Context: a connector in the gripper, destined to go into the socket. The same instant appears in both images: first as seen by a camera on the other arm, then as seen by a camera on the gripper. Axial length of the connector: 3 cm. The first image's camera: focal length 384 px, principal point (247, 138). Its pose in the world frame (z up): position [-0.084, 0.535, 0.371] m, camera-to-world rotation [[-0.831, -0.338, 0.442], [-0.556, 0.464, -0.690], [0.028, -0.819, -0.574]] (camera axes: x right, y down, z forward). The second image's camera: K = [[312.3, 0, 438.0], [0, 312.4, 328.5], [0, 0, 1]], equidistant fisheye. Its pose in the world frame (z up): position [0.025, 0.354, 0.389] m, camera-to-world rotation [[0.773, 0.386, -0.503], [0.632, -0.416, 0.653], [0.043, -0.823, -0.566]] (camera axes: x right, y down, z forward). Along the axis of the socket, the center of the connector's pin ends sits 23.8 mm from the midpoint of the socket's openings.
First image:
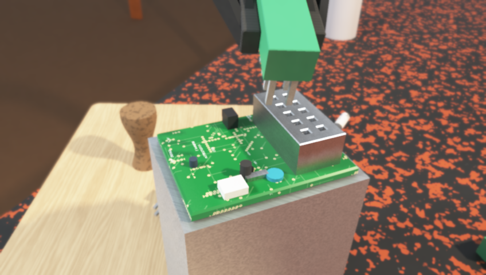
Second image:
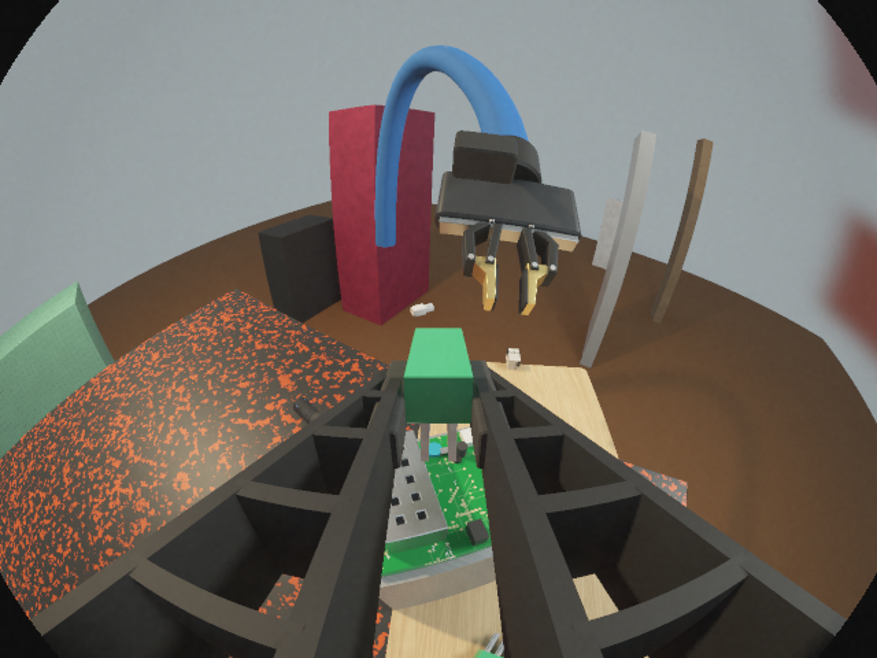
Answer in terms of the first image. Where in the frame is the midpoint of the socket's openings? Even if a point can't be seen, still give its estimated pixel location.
(296, 112)
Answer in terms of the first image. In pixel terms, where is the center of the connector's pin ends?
(273, 74)
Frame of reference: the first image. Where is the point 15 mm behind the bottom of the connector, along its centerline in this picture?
(279, 45)
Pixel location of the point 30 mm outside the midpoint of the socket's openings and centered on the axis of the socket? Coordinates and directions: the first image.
(303, 51)
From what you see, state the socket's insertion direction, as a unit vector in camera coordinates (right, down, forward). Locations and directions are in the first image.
[-0.03, 0.82, 0.57]
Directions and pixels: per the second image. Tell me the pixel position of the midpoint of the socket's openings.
(400, 481)
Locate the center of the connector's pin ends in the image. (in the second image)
(438, 429)
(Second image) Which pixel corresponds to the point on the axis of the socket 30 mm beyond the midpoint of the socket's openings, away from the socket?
(395, 437)
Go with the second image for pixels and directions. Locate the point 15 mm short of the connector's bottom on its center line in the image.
(438, 391)
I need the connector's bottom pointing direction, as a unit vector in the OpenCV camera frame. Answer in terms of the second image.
[0.00, 0.96, 0.29]
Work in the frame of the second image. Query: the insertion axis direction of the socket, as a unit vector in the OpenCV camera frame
[-0.04, 0.82, 0.57]
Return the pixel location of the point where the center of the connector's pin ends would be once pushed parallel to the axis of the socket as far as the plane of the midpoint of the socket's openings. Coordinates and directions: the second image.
(435, 464)
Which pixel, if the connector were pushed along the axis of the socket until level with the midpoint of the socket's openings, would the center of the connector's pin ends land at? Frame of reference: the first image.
(270, 122)
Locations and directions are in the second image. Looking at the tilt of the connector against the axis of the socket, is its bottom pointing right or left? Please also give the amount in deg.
right, 1.5°
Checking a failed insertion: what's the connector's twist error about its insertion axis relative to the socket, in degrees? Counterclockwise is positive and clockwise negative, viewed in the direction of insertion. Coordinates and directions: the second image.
-18.3°
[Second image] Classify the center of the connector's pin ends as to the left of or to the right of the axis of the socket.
right
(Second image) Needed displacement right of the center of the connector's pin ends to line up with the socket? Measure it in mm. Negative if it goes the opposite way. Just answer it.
-14.1
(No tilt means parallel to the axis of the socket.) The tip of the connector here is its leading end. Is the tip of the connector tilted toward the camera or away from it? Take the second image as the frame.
toward
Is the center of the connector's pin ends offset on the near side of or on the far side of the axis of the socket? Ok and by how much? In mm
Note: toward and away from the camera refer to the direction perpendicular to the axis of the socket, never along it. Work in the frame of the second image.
far side, 7.9 mm
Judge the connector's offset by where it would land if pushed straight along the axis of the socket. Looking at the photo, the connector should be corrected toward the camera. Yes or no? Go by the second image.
Yes
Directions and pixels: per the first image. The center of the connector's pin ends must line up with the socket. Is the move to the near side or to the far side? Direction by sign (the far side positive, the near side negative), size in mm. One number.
11.4
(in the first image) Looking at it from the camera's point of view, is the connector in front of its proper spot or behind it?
front
